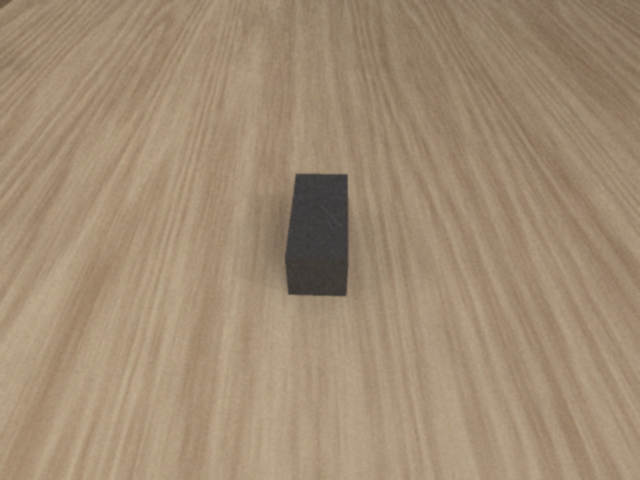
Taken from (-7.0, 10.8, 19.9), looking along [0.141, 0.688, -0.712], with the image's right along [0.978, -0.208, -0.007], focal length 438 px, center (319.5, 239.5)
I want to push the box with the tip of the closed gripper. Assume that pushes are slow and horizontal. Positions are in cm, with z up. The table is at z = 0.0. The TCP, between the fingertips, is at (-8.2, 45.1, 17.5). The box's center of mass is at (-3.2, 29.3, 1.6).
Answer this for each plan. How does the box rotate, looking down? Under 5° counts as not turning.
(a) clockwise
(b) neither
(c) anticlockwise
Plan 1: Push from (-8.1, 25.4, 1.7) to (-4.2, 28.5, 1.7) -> c
